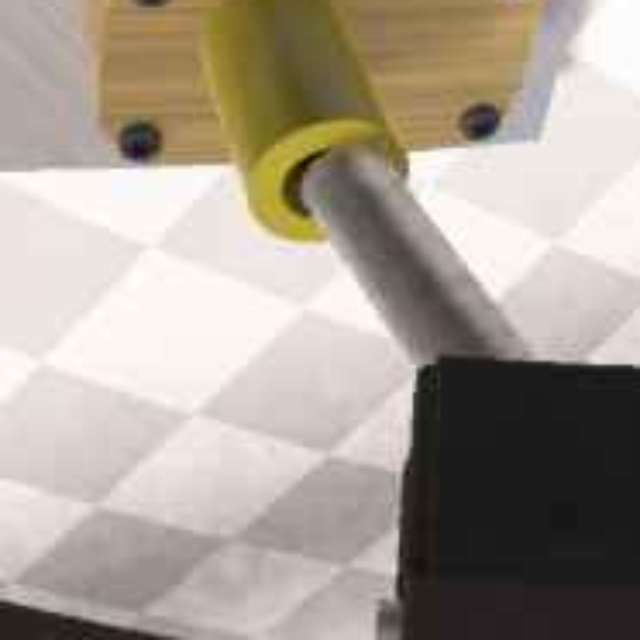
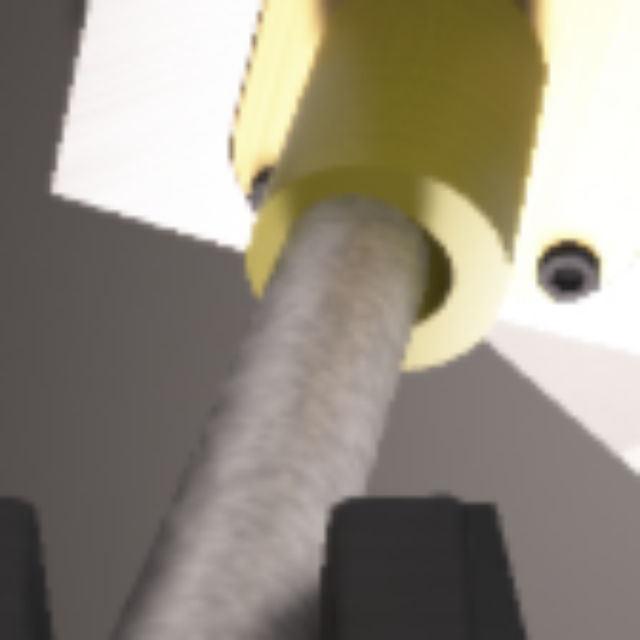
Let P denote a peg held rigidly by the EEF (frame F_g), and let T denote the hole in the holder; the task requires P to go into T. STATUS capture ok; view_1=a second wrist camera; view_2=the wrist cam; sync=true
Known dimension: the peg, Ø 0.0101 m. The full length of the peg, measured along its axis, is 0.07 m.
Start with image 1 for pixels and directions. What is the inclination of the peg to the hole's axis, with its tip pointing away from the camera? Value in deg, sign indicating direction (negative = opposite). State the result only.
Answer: -2
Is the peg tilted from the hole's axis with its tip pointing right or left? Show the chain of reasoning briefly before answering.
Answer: Tip at (344, 178)
20 mm back along its center line: (431, 303)
If it were straight, that would be at (402, 312)
The difference has a component of 30.8 px right
At about 10.22 px/mm, that's 30.8 / 10.22 = 3.0 mm
Its back end leans asin(3.0 / 20) = 9° that way, so its tip points left
Answer: left
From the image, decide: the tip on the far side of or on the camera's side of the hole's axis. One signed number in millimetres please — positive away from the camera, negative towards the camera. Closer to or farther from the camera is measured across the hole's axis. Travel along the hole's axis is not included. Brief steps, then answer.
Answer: Image 1: tip at (344, 178), hole at (329, 183)
Image 2: tip at (355, 260), hole at (376, 271)
Let g be the gap along the axis, d the offset away from image 1's camera, and s the offset to the right in image 1
s ≈ 1.7 mm
In image 1 it looks 0.0 mm out along the axis: 0.72 g + 0.69 d - 0.01 s = 0.0
In image 2 it looks -1.5 mm across the axis (right is positive): 0.92 d - 0.38 s = -1.5
Solving: g = 0.9 mm, d = -0.9 mm
Answer: -0.9
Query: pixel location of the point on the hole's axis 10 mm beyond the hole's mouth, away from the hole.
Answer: (355, 247)
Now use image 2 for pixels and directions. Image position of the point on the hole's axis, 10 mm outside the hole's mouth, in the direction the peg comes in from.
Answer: (350, 361)
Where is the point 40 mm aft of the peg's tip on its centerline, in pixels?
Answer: (231, 600)
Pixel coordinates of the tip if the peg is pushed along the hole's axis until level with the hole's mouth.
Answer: (358, 252)
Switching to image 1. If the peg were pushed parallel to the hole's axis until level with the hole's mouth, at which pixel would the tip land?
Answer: (341, 172)
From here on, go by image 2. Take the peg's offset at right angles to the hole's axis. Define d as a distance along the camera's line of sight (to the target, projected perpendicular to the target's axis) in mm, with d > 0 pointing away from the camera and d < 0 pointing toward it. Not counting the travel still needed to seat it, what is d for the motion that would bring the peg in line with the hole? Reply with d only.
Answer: 1.2
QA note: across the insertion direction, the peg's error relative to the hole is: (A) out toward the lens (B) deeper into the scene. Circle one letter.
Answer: A
